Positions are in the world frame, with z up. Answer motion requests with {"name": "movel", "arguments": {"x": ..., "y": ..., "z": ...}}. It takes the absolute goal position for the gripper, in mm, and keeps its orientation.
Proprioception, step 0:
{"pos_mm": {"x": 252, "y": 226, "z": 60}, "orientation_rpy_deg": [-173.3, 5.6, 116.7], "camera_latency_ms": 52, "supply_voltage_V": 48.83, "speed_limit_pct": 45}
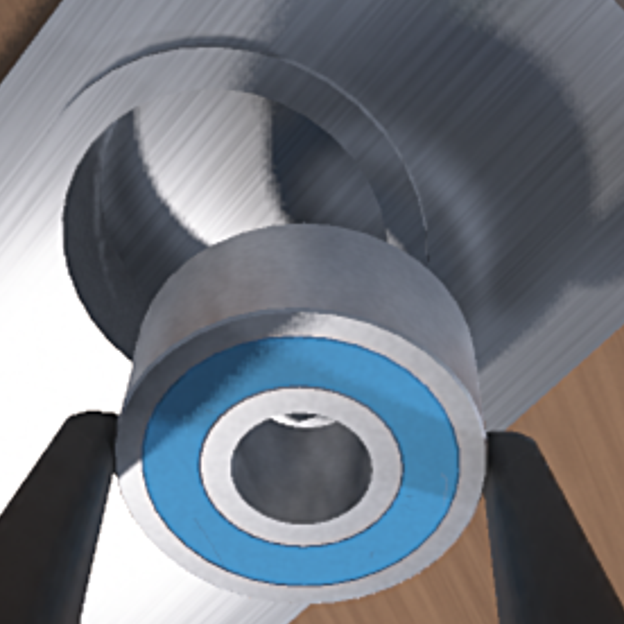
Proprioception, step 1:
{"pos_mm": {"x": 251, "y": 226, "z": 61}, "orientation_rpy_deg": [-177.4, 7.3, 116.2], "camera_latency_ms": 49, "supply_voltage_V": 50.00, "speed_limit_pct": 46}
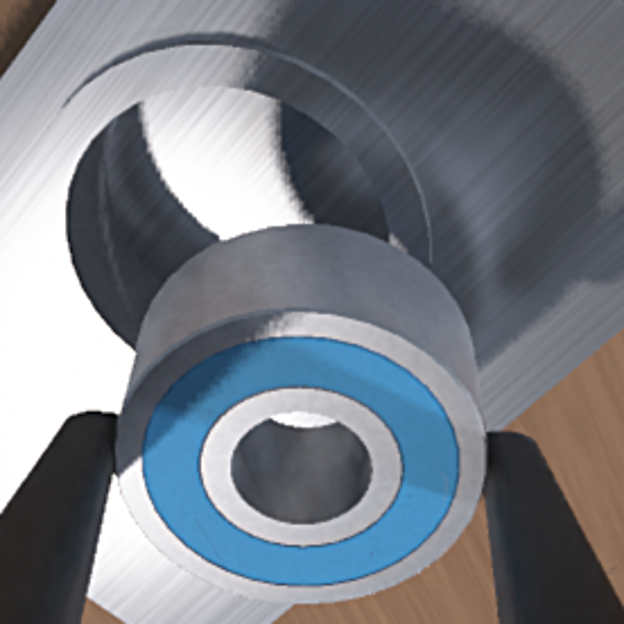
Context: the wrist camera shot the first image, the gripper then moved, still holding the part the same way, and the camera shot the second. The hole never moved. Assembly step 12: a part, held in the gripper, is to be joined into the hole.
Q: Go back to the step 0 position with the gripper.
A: {"name": "movel", "arguments": {"x": 252, "y": 226, "z": 60}}
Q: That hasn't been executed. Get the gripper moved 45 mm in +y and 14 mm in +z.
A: {"name": "movel", "arguments": {"x": 251, "y": 271, "z": 75}}
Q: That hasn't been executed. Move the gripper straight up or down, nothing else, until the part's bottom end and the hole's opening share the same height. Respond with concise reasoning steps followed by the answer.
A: Now at {"x": 251, "y": 226, "z": 61}
Move by {"x": 0, "y": 0, "z": -10}
x: 251 + 0 = 251
y: 226 + 0 = 226
z: 61 - 10 = 51
Final answer: {"name": "movel", "arguments": {"x": 251, "y": 226, "z": 51}}
